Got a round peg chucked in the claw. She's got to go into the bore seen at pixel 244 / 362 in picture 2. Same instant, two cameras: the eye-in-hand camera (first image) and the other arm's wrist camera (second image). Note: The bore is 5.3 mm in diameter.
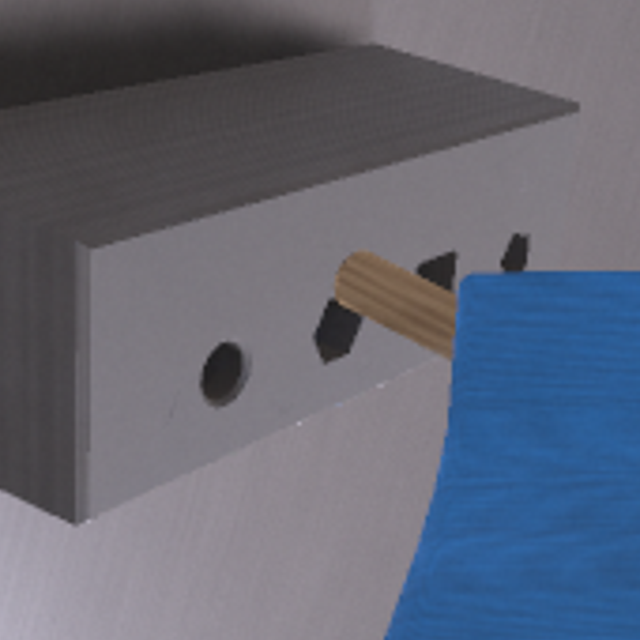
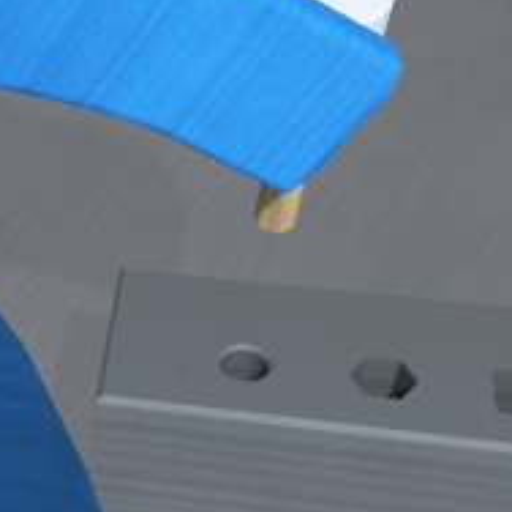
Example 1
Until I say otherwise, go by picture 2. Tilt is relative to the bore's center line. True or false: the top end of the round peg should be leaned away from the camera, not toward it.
True
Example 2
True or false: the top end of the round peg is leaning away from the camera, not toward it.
False
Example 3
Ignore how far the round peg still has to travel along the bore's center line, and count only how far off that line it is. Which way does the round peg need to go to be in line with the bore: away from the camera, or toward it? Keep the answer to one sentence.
It needs to go toward the camera.
